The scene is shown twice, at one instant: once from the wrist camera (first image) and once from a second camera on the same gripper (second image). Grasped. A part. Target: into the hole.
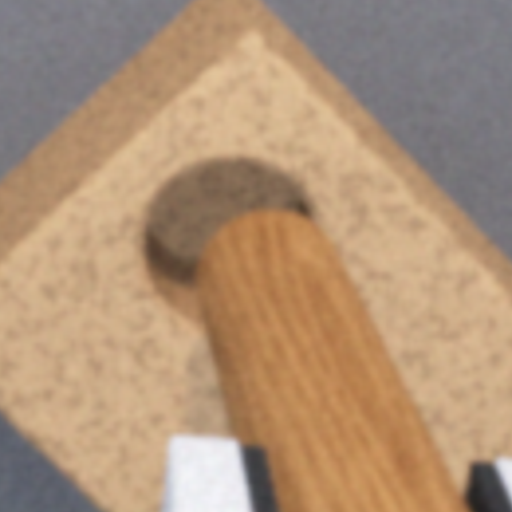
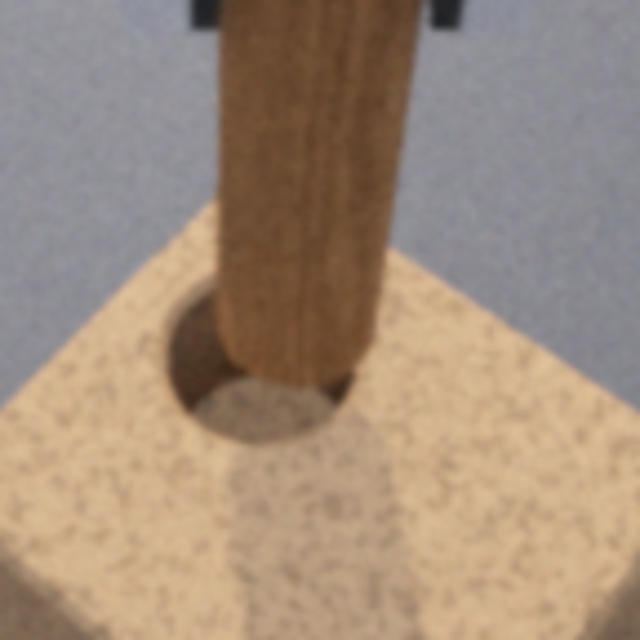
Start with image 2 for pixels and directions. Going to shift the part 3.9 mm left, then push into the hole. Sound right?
No. Swing the part's back end 3° left, pivoting on its tip. Then make that move, and guide it straight in.
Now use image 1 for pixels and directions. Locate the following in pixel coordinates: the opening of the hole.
[230, 249]
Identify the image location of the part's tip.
[267, 276]
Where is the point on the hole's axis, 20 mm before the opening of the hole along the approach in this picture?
[241, 306]
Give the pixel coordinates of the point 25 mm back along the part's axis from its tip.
[299, 361]
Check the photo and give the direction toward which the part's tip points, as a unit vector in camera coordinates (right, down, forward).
[-0.05, -0.22, 0.98]
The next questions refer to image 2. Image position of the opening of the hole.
[260, 353]
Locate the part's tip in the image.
[295, 321]
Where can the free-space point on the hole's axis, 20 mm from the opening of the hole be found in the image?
[255, 255]
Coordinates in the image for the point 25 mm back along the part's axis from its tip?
[305, 193]
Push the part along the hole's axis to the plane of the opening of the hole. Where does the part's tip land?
[296, 356]
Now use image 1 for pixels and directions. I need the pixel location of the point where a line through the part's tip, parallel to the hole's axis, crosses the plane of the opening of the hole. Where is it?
[262, 256]
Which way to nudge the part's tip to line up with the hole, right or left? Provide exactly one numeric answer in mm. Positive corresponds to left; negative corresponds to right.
3.6
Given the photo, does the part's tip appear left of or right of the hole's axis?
right
